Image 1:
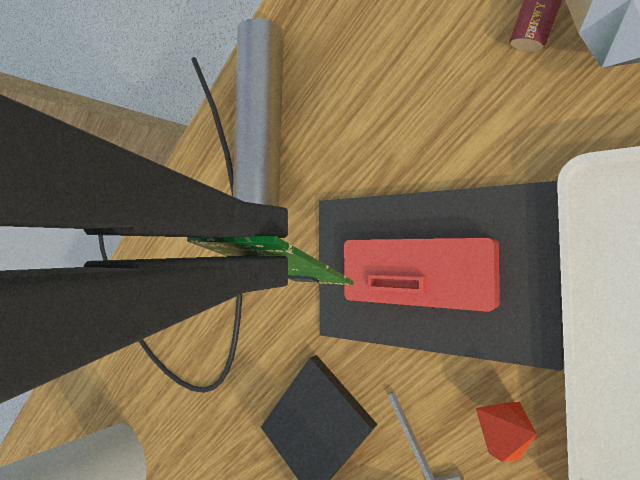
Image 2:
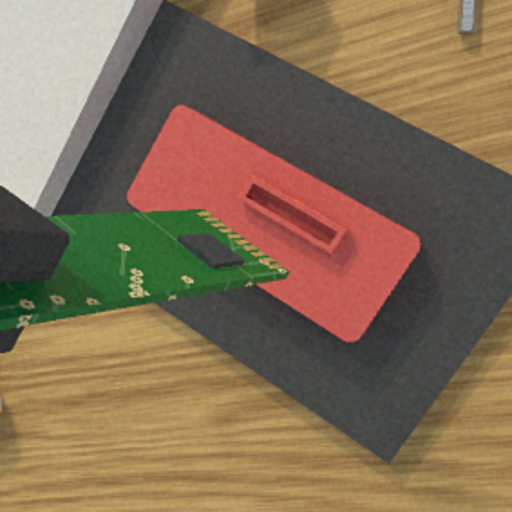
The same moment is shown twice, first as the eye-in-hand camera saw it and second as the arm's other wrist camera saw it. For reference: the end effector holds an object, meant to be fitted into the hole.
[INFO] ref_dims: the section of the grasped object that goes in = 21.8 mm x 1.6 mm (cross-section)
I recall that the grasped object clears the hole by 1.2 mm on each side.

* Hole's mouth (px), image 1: [394, 283]
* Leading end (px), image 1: [324, 281]
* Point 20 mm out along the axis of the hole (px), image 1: [374, 287]
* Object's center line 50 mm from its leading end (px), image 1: [264, 254]
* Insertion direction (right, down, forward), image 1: [0.57, 0.01, 0.82]
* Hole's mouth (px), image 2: [290, 213]
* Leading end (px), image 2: [243, 242]
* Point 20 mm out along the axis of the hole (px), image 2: [272, 212]
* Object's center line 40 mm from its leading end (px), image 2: [85, 259]
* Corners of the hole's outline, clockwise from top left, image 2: [253, 182], [338, 232], [329, 246], [245, 196]
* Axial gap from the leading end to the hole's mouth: 50 mm
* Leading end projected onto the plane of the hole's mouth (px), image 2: [296, 238]
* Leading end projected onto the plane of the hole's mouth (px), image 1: [385, 273]
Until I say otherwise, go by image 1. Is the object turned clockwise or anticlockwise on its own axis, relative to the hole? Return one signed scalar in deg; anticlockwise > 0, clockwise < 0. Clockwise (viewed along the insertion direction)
0
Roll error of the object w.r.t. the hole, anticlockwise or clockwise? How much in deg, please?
0 degrees
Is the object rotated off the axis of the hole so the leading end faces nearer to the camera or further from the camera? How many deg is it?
Further, 18 degrees
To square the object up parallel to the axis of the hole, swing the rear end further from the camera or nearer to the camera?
Further
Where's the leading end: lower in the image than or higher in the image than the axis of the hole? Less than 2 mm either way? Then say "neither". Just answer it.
Higher
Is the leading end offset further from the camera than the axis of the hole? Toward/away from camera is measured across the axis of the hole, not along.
Yes
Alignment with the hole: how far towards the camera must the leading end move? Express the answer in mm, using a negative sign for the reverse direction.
+4
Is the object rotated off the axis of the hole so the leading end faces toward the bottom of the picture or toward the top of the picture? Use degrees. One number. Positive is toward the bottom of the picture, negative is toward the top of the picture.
+9
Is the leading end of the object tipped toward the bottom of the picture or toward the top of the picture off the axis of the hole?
Down
